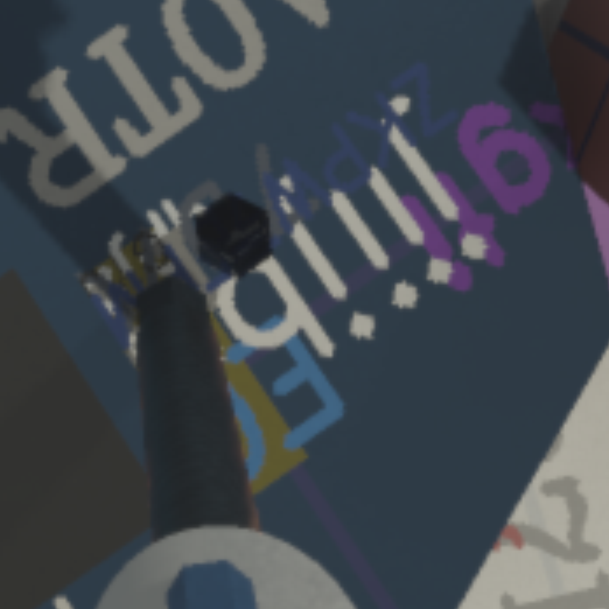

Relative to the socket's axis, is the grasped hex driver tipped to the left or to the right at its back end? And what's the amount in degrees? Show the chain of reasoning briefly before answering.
Tip at (172, 313)
50 mm back along its center line: (206, 534)
If it were straight, that would be at (206, 533)
The difference has a component of 0.1 px to the left
At about 11.42 px/mm, that's 0.1 / 11.42 = 0.0 mm
Its back end leans asin(0.0 / 50) = 0° that way
=> 0°

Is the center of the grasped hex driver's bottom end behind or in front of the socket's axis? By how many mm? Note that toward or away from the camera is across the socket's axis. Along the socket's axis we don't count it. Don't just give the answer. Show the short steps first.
Tip at (172, 313), socket at (233, 235)
Gap along the axis ≈ 1.7 mm
Pushed straight in, it lands at (171, 308)
Its miss has a component of 60.4 px away from the viewer
Scale that way ≈ 8.83 px/mm
Offset = 60.4 / 8.83 = 6.8 mm
=> 6.8 mm behind
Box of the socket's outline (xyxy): [195, 193, 272, 277]
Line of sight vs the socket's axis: 18°
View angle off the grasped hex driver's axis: 20°
